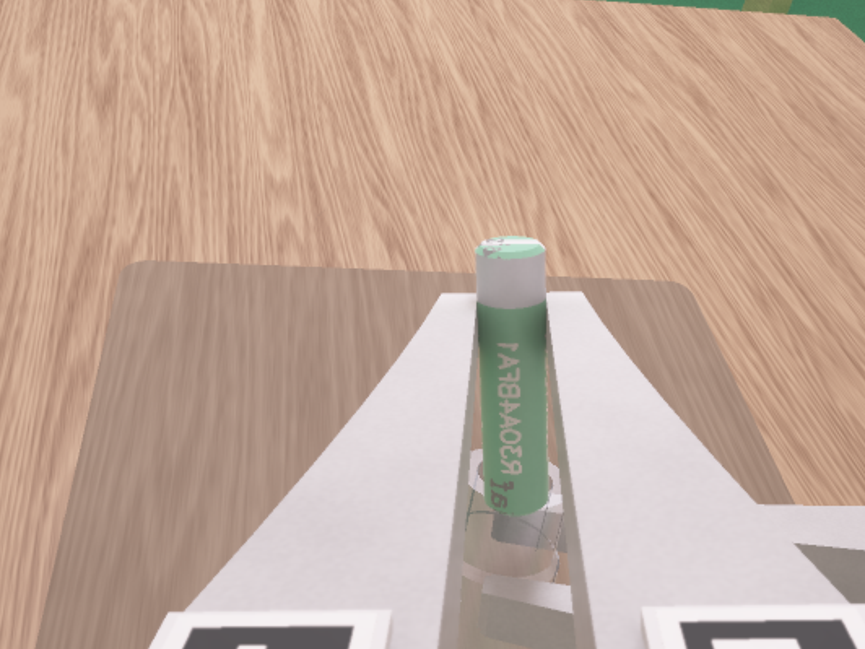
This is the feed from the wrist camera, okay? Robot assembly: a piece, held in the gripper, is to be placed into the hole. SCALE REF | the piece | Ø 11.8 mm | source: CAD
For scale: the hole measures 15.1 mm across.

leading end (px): (516, 501)
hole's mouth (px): (515, 476)
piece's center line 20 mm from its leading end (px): (514, 401)
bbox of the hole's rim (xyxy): [477, 456, 553, 497]
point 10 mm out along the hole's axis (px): (526, 430)
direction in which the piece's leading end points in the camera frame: [0.03, 0.96, 0.29]
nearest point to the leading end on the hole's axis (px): (516, 470)
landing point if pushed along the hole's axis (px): (515, 507)
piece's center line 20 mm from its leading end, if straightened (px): (540, 403)

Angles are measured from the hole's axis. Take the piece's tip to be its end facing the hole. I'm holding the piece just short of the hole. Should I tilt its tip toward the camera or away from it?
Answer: Toward the camera.

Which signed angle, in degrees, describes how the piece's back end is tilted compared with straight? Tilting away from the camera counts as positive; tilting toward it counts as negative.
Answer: -2°

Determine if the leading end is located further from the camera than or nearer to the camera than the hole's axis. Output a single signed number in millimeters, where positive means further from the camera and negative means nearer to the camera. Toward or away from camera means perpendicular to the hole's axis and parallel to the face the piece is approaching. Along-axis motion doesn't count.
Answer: -11.4

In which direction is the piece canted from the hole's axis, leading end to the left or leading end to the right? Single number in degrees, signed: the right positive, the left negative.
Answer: 13

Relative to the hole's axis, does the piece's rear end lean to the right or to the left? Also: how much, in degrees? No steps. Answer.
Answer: left, 13 degrees
